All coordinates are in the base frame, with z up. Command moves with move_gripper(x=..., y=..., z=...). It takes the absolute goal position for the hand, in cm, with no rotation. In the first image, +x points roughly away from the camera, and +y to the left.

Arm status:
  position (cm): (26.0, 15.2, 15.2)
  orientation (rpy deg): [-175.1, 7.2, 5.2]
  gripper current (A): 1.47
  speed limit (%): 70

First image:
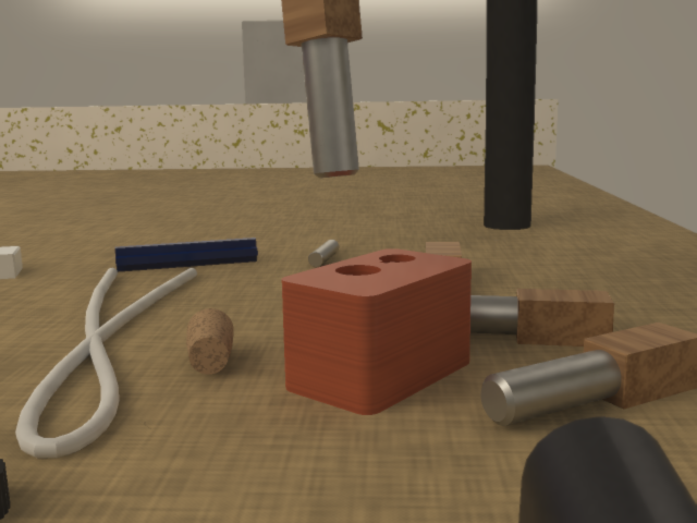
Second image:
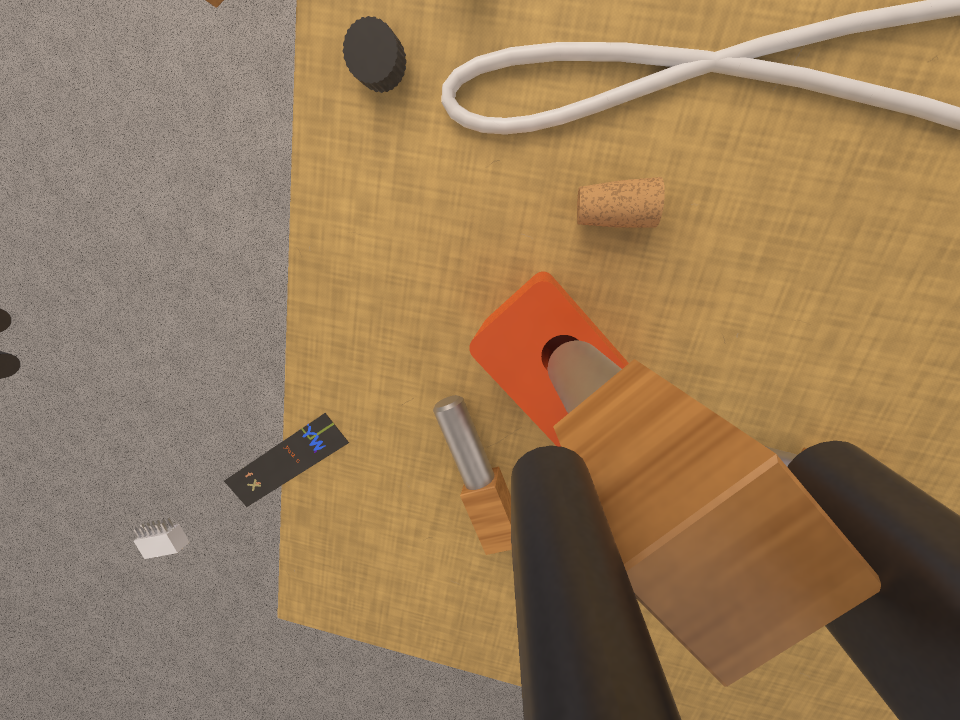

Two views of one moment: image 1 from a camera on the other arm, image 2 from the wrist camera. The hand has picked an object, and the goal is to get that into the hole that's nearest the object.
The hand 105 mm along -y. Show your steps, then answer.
Now at (26.0, 15.2, 15.2)
Move by (0.0, -10.5, 0.0)
x: 26.0 + 0.0 = 26.0
y: 15.2 - 10.5 = 4.7
z: 15.2 + 0.0 = 15.2
Final answer: move_gripper(x=26.0, y=4.7, z=15.2)
